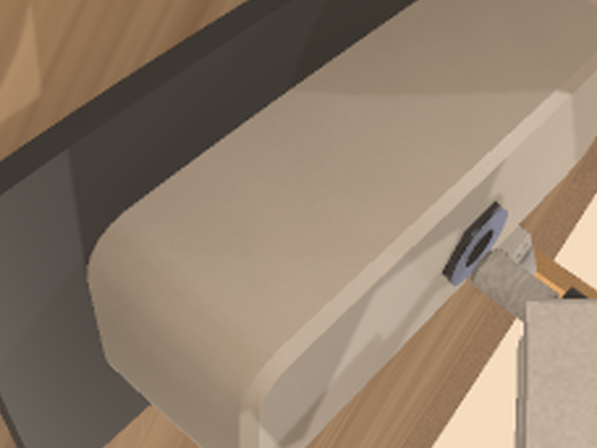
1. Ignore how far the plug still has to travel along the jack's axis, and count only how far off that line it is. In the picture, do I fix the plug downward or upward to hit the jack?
Fix it upward in the picture.
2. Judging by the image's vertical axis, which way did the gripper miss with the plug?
Down
